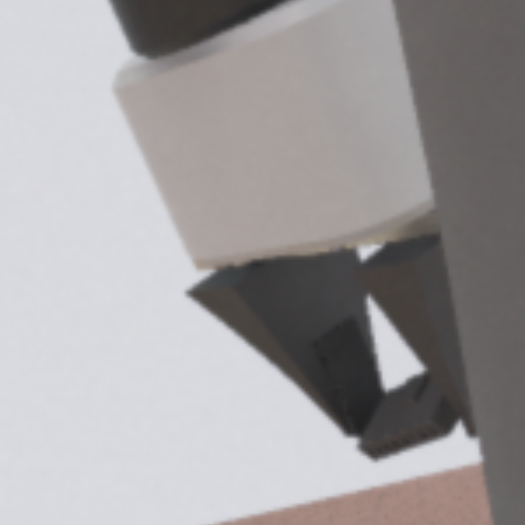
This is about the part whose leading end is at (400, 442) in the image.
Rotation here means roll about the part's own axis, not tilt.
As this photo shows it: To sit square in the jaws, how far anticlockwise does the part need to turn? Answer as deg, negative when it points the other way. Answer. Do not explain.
-19
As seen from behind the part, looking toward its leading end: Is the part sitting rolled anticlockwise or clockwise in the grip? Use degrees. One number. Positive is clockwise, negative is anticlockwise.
19
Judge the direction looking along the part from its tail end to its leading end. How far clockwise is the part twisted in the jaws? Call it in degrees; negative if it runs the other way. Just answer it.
19
